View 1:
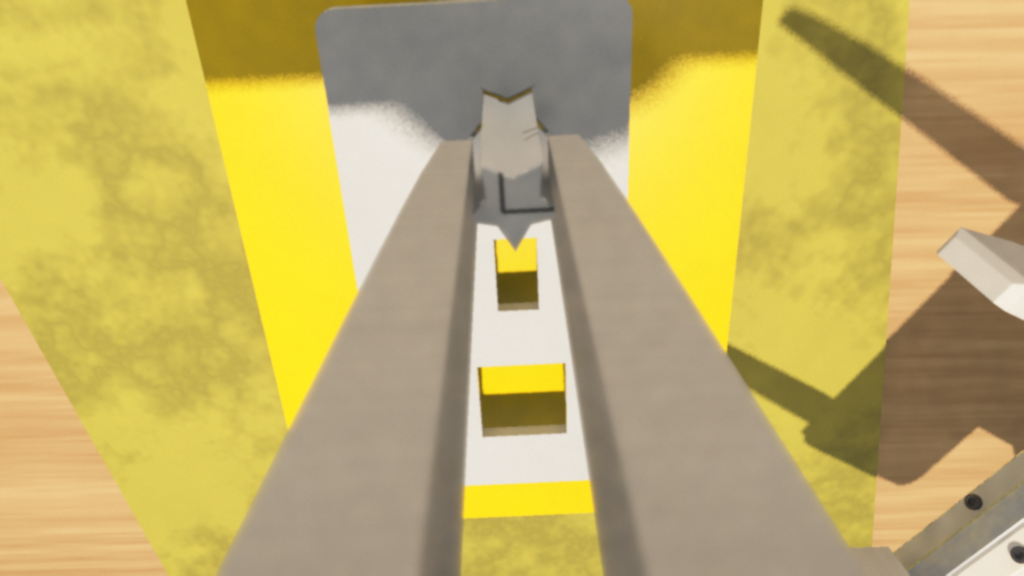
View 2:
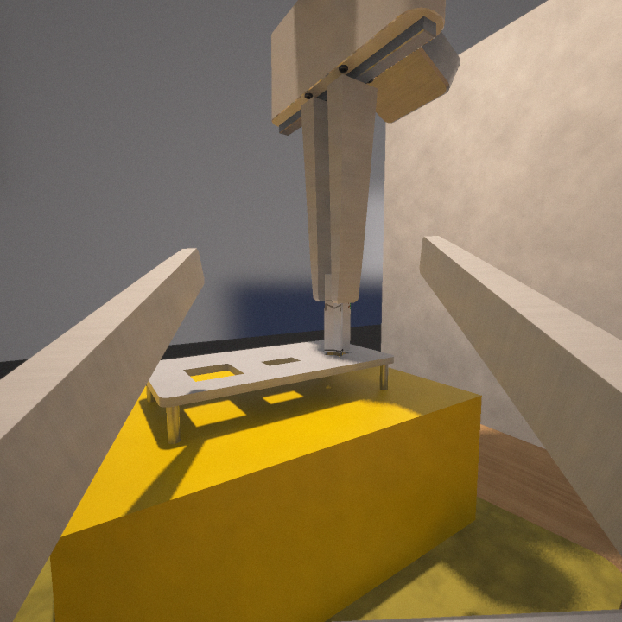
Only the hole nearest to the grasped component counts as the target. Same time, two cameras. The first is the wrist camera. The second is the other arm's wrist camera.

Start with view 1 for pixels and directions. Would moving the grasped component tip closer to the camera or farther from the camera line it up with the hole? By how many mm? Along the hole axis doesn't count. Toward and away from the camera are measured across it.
0.0 mm

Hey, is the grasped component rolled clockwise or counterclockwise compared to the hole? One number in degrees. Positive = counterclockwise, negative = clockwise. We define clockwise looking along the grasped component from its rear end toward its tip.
0.0
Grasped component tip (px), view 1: (509, 124)
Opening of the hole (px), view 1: (509, 122)
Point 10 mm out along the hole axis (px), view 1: (509, 135)
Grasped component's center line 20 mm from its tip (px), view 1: (510, 152)
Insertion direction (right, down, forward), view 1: [-0.01, -0.47, 0.88]
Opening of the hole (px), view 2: (335, 352)
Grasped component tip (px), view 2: (335, 350)
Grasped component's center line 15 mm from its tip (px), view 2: (336, 327)
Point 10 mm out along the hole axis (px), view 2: (335, 337)
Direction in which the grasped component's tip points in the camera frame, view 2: [0.00, 0.99, 0.10]
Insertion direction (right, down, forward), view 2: [0.00, 0.99, 0.10]
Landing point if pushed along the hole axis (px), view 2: (335, 352)
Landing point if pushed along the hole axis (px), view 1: (509, 122)
